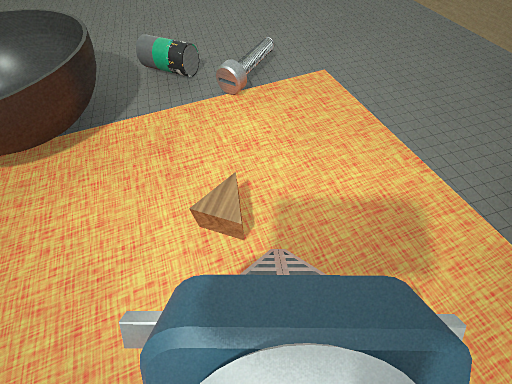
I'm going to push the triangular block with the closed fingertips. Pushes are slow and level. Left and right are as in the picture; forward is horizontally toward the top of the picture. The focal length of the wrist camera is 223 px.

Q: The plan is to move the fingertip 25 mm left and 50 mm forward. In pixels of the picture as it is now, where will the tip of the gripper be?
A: (239, 185)

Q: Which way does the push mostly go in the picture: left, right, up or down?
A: up

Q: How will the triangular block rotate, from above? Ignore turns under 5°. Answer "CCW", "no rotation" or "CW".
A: CCW

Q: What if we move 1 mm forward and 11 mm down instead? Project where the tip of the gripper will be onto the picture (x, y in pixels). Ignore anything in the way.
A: (276, 258)
